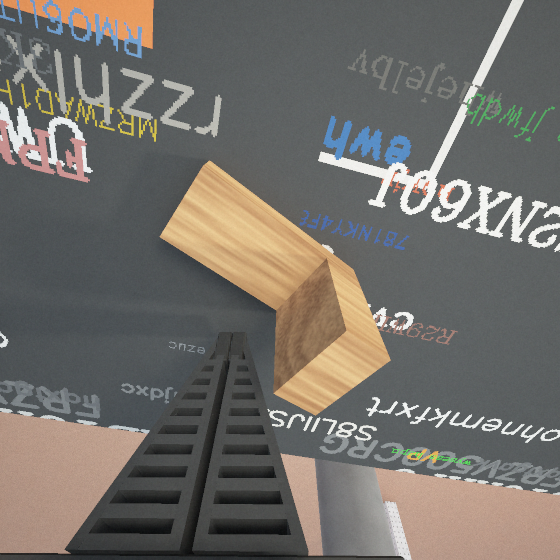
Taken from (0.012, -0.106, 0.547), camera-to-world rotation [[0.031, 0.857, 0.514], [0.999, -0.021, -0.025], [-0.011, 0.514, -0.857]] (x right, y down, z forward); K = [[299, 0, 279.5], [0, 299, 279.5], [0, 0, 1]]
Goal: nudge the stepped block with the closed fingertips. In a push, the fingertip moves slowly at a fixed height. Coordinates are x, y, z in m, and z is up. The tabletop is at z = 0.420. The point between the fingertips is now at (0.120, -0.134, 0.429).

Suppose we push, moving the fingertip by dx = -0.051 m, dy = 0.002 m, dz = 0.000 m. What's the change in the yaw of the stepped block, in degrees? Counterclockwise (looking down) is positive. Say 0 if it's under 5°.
-21

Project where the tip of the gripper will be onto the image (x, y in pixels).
(224, 252)

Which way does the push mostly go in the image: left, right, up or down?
up

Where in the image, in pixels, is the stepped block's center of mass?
(290, 289)

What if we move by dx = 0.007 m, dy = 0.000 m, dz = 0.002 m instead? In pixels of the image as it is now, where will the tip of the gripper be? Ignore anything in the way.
(235, 354)

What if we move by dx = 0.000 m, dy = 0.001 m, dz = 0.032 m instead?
(225, 392)

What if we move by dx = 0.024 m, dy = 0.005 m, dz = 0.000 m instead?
(247, 372)

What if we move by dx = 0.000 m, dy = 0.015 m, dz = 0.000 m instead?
(263, 340)
